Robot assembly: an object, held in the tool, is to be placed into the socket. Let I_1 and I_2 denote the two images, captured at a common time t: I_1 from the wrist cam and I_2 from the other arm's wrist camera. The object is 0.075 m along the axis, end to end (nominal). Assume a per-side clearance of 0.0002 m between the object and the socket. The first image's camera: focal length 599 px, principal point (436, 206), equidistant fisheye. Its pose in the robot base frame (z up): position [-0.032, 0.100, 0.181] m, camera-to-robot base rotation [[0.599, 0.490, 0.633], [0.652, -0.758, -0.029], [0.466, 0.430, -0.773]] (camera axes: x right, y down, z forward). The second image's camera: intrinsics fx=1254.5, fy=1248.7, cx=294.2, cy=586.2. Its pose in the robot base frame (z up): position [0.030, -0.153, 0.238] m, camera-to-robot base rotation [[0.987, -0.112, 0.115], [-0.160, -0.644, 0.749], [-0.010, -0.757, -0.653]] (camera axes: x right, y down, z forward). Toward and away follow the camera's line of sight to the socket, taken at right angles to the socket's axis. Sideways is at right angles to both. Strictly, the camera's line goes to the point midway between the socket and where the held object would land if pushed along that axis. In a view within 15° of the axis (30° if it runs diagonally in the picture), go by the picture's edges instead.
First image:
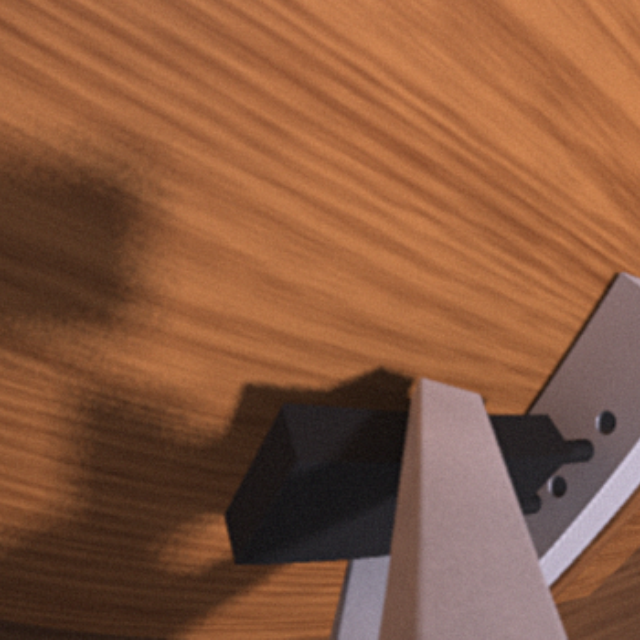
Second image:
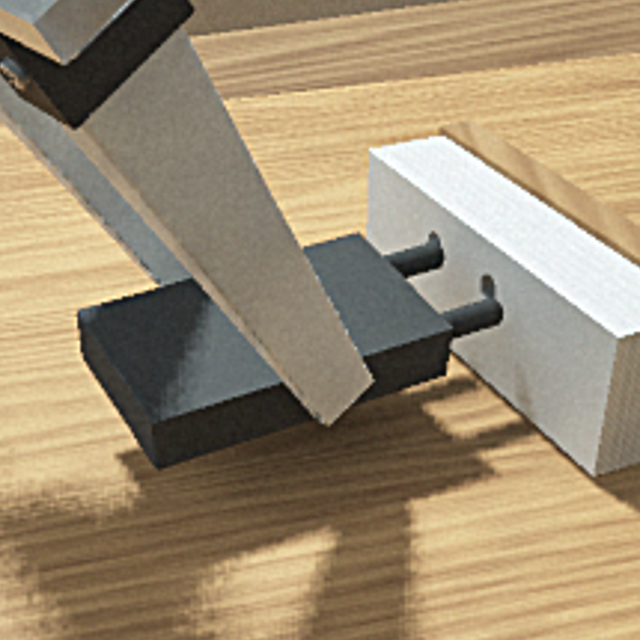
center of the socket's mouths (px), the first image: (581, 455)
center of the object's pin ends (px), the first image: (560, 477)
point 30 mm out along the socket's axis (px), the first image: (495, 460)
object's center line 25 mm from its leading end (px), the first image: (482, 485)
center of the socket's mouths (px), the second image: (460, 266)
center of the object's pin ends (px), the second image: (467, 281)
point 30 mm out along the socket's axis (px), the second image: (327, 297)
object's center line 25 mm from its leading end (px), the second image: (357, 314)
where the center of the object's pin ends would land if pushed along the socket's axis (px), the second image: (478, 279)
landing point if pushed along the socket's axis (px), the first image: (566, 477)

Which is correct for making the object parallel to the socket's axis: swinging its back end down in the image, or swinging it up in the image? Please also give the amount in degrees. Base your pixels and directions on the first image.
up, 1°

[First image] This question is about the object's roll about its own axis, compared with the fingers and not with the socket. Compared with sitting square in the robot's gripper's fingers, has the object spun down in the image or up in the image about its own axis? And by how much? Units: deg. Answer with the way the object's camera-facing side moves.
down, 11°

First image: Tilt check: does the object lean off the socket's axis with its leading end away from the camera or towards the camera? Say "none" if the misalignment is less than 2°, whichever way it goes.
towards

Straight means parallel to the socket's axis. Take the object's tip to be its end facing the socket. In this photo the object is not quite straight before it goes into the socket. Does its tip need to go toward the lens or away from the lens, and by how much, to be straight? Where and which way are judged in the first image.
Away from the lens, 3°

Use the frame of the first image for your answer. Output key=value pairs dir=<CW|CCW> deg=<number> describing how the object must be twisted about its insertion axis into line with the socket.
dir=CCW deg=8

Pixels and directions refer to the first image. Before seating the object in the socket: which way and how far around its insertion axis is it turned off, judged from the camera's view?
clockwise 8°

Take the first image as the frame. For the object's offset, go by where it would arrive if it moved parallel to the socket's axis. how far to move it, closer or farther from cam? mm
closer, 5 mm

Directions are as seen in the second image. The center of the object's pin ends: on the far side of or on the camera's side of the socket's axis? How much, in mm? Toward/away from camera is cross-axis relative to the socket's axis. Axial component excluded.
camera's side, 6 mm

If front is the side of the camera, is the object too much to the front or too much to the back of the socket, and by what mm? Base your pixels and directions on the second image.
Too much to the front, 6 mm.
